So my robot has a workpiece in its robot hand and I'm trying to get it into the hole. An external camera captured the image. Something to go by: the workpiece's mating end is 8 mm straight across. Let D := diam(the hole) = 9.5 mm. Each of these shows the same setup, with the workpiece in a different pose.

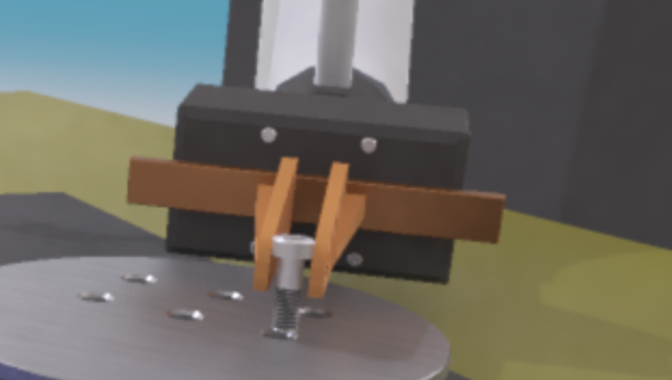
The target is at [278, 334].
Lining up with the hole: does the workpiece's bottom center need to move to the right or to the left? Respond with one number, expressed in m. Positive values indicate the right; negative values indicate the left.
-0.0016
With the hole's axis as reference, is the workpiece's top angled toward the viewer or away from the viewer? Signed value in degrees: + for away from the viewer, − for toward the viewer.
4
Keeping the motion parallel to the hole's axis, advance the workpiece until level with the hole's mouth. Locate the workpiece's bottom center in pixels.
[283, 335]
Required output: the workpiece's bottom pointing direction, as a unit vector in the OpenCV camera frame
[-0.07, 0.97, 0.23]

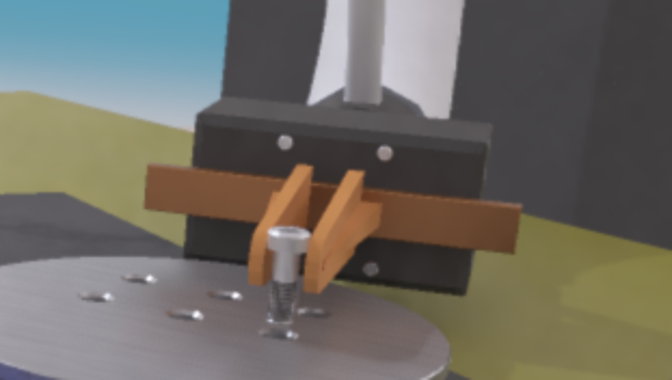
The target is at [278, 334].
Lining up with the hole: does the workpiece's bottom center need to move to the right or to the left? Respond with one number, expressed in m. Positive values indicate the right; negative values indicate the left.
0.0000
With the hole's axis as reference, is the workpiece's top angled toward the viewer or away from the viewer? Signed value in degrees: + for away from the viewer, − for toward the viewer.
0
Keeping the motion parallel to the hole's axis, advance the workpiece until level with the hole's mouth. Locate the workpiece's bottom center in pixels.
[278, 334]
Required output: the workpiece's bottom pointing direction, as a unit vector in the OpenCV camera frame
[-0.06, 0.95, 0.29]

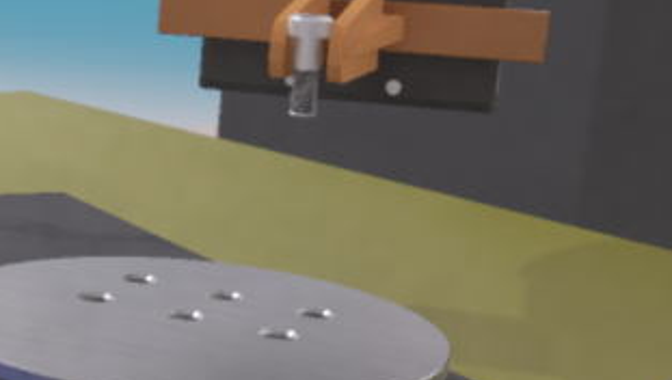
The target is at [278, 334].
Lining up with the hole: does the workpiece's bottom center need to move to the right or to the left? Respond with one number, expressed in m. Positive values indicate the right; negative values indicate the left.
0.0000
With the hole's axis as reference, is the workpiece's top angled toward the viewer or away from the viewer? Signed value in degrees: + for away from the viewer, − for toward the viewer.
-1
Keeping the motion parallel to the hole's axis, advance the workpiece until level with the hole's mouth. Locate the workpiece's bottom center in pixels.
[278, 334]
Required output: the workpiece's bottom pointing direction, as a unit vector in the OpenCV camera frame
[-0.04, 0.95, 0.30]

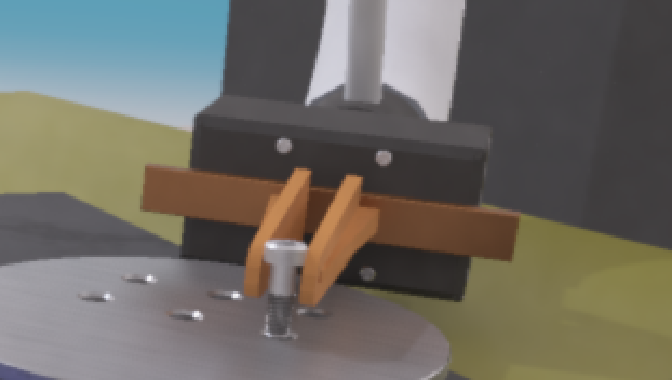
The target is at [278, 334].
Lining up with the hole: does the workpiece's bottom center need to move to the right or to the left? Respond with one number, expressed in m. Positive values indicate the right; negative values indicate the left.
0.0003
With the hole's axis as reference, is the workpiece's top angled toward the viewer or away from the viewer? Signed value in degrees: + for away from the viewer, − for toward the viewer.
1
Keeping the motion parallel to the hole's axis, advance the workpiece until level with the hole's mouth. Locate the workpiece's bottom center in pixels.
[277, 336]
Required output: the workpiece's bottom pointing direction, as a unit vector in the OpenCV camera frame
[-0.05, 0.96, 0.28]

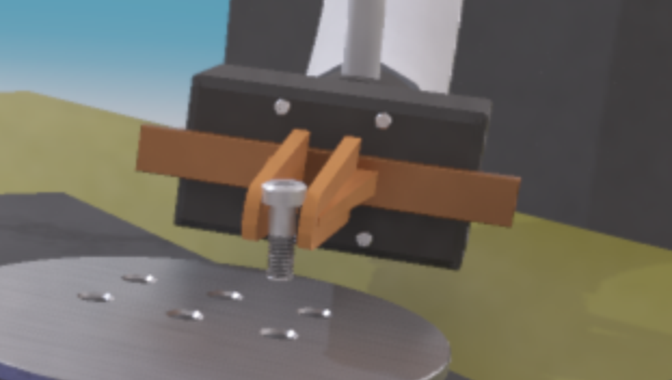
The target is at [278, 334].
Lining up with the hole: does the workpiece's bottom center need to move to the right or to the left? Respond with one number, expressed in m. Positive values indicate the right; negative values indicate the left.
0.0014
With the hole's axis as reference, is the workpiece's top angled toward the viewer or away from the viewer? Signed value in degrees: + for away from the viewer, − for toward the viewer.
-2
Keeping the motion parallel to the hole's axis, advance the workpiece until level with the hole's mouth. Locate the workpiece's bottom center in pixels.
[272, 340]
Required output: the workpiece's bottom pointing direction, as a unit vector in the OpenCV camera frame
[0.00, 0.95, 0.31]

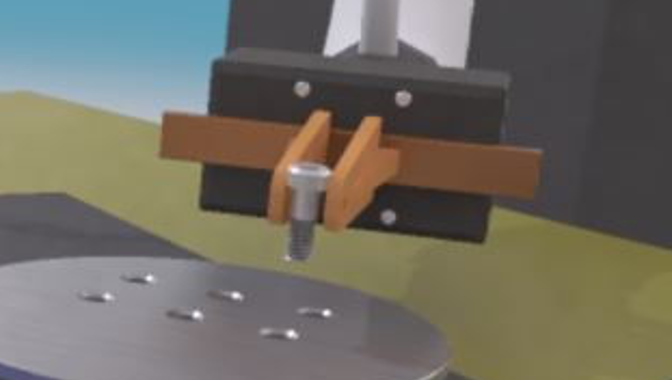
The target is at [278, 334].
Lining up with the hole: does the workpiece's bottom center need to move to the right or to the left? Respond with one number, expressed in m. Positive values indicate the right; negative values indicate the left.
-0.0032
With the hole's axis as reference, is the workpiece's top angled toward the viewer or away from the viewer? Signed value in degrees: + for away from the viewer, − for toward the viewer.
-3
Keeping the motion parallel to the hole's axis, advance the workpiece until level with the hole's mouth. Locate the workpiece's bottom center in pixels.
[289, 333]
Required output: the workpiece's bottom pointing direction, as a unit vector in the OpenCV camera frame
[-0.08, 0.93, 0.35]

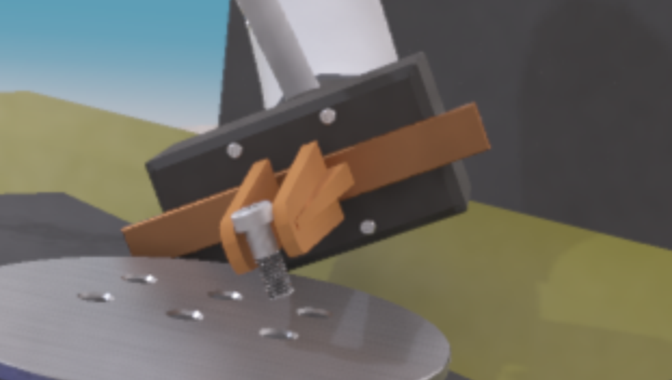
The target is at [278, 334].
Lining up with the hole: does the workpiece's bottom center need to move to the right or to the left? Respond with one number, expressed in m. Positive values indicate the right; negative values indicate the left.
0.0002
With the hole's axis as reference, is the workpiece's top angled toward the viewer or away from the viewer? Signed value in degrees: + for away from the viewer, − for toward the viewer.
4
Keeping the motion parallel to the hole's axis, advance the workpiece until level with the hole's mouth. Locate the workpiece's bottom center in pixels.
[277, 335]
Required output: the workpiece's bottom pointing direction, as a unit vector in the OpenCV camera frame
[0.36, 0.92, 0.14]

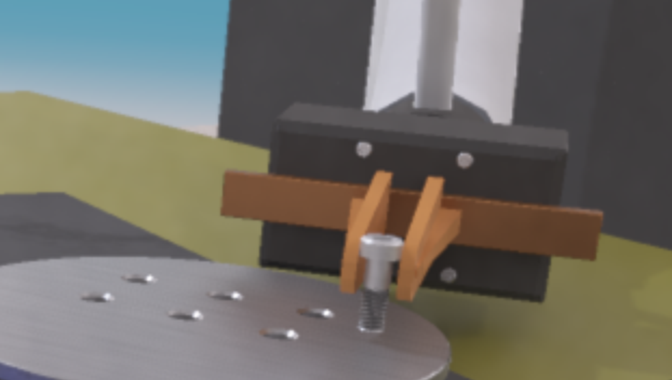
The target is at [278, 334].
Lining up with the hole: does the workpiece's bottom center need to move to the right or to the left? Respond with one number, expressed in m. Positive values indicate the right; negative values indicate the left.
-0.0267
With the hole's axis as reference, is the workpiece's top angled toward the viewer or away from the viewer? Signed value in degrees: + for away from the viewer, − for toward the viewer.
1
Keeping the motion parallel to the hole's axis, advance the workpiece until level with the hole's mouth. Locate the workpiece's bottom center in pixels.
[369, 339]
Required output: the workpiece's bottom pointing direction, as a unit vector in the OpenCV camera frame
[-0.07, 0.96, 0.28]
